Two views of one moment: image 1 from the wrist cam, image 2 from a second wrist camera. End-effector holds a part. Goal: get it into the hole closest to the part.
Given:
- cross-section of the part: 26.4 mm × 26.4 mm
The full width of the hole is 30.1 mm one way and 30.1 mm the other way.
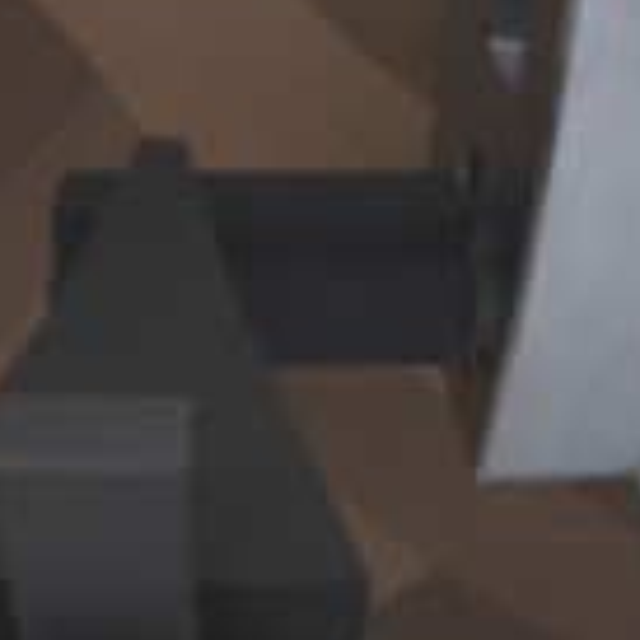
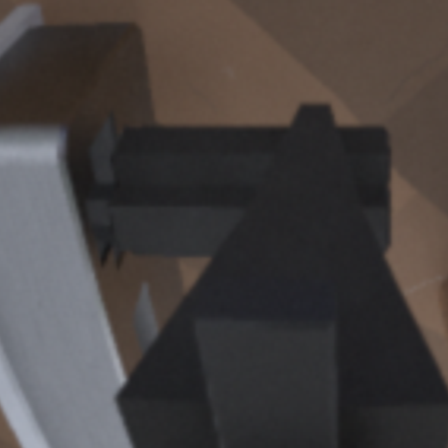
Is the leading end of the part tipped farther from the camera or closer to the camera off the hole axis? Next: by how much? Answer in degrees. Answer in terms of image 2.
0 degrees
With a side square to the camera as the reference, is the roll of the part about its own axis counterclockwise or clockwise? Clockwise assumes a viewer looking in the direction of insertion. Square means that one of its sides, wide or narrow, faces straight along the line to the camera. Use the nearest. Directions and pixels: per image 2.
counterclockwise
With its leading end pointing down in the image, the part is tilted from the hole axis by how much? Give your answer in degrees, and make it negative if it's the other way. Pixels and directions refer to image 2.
0
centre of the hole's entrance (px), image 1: (473, 269)
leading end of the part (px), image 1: (457, 269)
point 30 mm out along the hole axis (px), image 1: (269, 270)
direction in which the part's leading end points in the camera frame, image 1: [1.00, 0.00, 0.00]
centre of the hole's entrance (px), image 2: (114, 192)
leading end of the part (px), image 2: (124, 192)
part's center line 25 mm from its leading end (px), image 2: (235, 193)
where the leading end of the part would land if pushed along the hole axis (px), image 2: (114, 192)
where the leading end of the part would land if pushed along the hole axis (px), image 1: (473, 269)
